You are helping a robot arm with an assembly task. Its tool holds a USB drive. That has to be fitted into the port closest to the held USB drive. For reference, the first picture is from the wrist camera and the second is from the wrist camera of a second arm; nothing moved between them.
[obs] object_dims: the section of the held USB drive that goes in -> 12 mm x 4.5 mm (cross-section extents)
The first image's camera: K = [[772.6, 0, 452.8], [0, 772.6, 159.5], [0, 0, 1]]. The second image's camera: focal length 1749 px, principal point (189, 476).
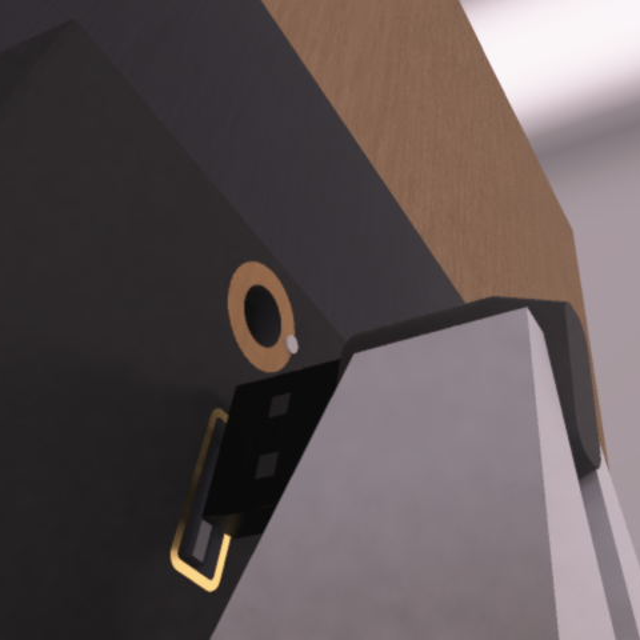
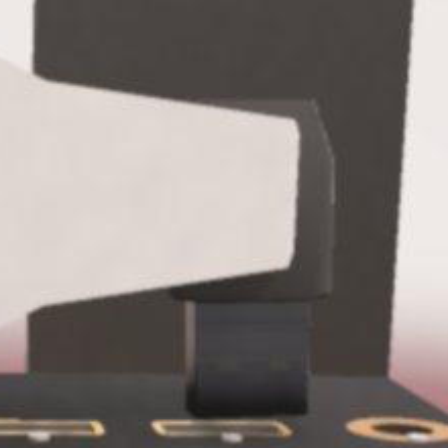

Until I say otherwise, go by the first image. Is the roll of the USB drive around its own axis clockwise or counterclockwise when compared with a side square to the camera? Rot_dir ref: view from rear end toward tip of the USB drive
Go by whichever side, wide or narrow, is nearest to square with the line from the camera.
Clockwise
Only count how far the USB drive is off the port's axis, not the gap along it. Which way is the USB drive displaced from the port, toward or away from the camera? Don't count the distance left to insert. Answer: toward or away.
away
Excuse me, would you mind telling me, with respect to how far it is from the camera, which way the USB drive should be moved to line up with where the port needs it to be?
Nearer the camera
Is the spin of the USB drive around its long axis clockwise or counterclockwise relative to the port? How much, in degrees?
Counterclockwise, 3 degrees
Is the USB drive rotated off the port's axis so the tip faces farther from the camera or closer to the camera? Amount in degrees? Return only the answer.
Farther, 2 degrees
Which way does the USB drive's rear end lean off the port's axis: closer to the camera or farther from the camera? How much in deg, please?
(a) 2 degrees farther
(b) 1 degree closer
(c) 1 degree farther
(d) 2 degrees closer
d
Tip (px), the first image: (233, 459)
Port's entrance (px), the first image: (214, 494)
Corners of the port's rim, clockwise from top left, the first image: (216, 415), (247, 442), (212, 582), (175, 557)
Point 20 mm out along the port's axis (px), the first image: (428, 445)
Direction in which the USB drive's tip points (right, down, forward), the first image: [-0.90, 0.30, 0.31]
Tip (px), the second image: (246, 414)
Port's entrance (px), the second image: (221, 428)
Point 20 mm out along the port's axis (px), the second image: (230, 232)
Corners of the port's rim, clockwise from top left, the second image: (158, 423), (274, 424), (285, 433), (166, 433)
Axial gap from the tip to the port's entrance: 1 mm
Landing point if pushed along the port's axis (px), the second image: (245, 428)
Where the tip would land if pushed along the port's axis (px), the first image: (219, 462)
